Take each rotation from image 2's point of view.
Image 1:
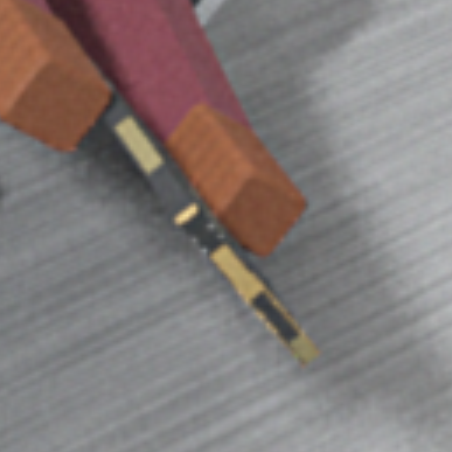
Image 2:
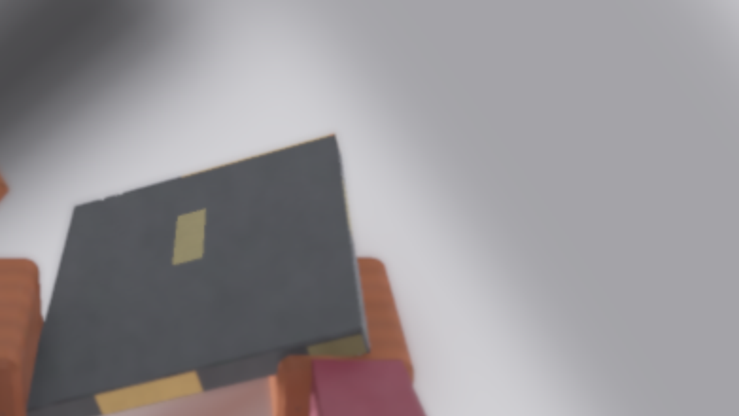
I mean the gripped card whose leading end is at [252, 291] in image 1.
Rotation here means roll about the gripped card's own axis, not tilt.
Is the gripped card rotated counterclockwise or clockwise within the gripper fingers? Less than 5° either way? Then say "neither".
counterclockwise
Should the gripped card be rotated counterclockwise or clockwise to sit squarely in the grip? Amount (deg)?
18° clockwise
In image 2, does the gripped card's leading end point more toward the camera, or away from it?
away
